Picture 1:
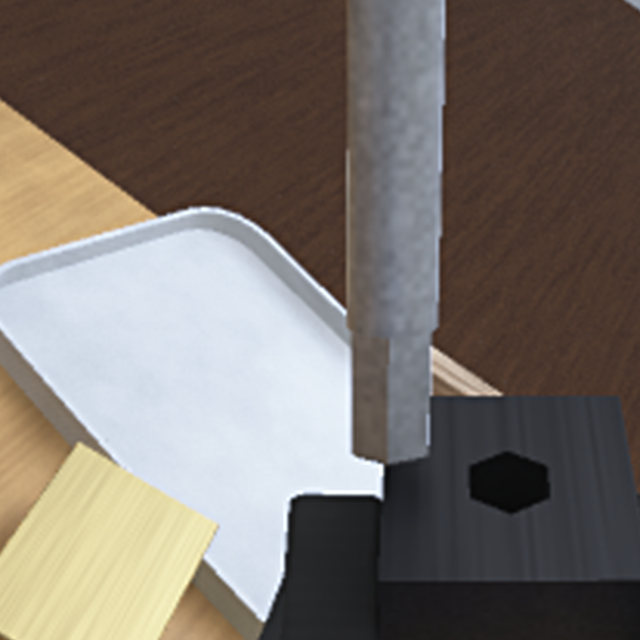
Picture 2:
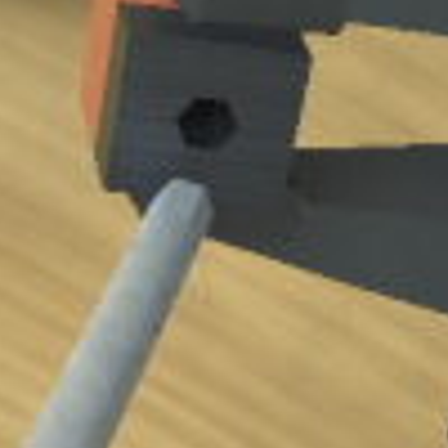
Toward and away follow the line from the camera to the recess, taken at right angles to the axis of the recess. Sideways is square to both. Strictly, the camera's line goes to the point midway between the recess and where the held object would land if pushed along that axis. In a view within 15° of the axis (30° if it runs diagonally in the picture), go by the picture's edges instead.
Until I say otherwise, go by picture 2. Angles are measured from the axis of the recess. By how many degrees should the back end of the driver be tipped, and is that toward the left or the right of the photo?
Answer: 17°, toward the right.
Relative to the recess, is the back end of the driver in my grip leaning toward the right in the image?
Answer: No
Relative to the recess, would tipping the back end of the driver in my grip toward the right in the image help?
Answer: Yes
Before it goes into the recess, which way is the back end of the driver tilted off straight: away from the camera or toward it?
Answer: The back end is tilted 11° toward the camera.
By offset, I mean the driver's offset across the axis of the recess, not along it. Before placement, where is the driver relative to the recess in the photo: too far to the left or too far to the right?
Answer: It's too far to the left.
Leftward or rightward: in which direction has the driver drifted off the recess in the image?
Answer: Leftward
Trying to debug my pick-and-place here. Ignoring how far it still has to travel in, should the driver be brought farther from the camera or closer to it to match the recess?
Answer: Closer
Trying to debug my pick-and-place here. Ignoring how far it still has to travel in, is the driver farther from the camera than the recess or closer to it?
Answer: Farther
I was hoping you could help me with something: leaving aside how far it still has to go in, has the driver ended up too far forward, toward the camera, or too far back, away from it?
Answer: back
